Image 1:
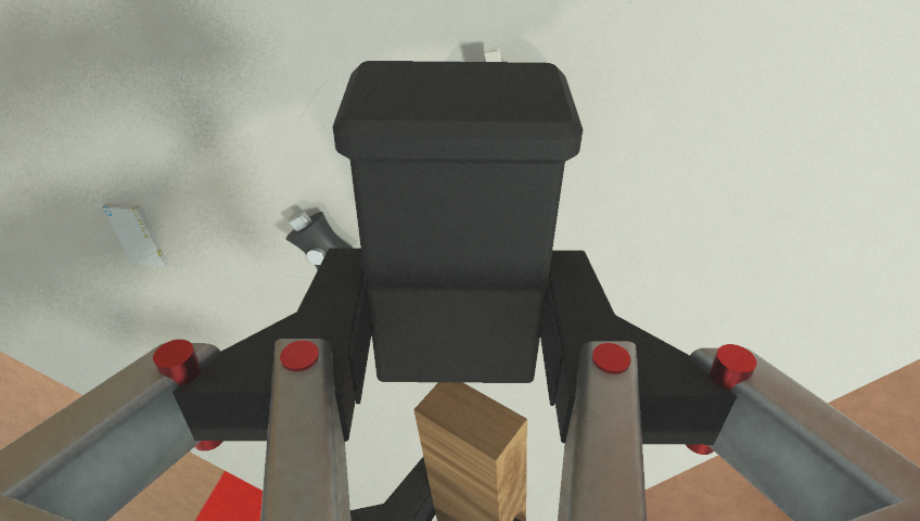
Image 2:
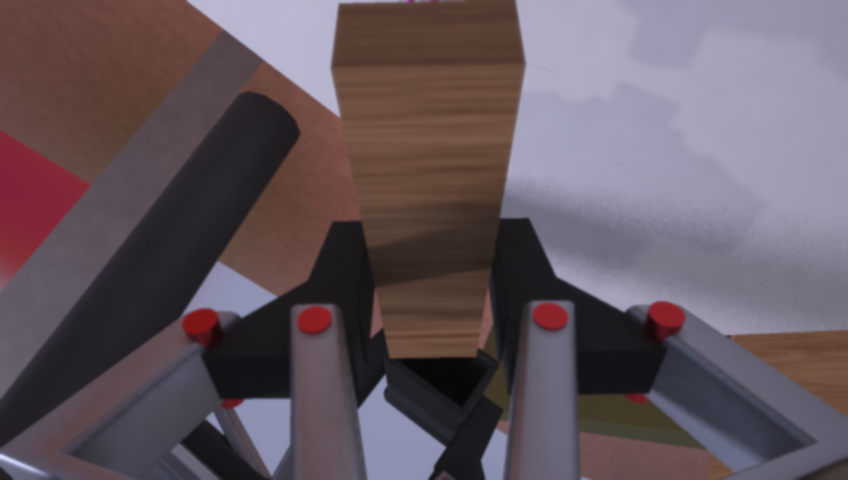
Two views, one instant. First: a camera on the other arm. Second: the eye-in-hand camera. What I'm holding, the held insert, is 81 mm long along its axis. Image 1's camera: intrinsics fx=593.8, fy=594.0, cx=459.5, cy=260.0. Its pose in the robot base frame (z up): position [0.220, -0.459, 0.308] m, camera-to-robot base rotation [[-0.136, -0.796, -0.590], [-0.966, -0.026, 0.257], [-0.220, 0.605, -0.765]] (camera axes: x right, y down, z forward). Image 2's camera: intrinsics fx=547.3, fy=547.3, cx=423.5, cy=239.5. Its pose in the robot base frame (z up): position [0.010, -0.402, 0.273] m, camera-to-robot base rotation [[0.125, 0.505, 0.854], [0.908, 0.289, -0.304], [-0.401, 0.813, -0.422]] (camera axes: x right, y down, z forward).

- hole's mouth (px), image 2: (441, 360)
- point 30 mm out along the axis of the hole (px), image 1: (454, 441)
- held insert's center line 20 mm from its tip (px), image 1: (475, 467)
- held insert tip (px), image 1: (469, 414)
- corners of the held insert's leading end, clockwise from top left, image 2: (390, 314), (473, 313), (476, 356), (389, 357)
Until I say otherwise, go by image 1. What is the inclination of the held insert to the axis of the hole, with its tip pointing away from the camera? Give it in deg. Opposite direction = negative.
-2
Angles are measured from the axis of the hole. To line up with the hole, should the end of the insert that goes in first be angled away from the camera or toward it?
away
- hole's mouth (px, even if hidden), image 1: (455, 343)
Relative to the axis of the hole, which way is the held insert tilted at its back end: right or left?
right
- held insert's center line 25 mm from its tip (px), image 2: (431, 284)
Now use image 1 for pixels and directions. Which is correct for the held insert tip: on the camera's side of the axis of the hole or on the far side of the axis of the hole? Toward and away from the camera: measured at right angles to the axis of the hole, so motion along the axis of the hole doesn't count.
camera's side
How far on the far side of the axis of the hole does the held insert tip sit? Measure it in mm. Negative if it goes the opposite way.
-1.4
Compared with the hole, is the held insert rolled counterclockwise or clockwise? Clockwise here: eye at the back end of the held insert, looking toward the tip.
counterclockwise
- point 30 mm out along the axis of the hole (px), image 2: (449, 320)
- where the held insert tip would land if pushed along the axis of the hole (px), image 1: (471, 349)
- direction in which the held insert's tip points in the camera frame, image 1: [-0.07, -0.75, -0.66]
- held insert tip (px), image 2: (432, 335)
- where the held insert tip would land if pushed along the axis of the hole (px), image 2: (429, 358)
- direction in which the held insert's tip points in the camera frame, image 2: [0.02, 0.54, 0.84]
